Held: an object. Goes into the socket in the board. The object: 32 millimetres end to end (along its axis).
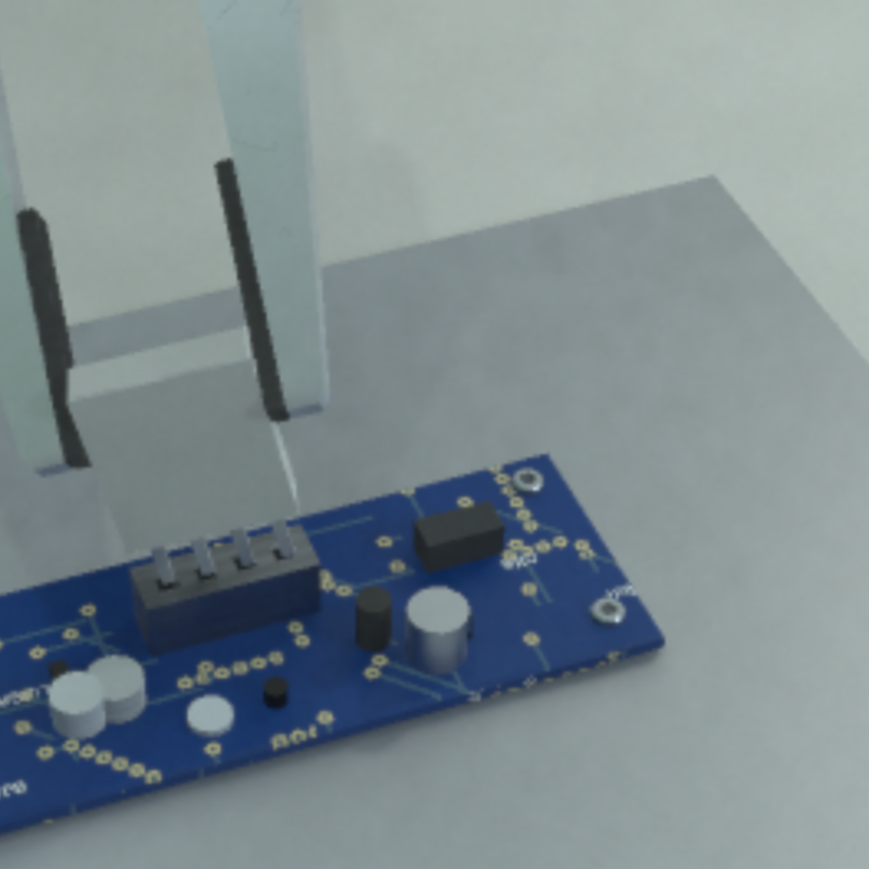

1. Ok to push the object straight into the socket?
No. Swing the object's back end 12° right and 3° closer to the camera, pivoting on its lower end. Twist it 15° counterclockwise, as seen from its back end. Move the object 1.7 mm farther from the camera. Then slide it straight in.
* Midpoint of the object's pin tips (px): (228, 565)
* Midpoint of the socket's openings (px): (225, 566)
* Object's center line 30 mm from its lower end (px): (162, 379)
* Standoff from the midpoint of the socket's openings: 1.9 mm
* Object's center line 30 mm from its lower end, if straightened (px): (218, 380)
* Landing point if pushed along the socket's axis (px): (228, 576)
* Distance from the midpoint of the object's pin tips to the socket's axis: 1.8 mm
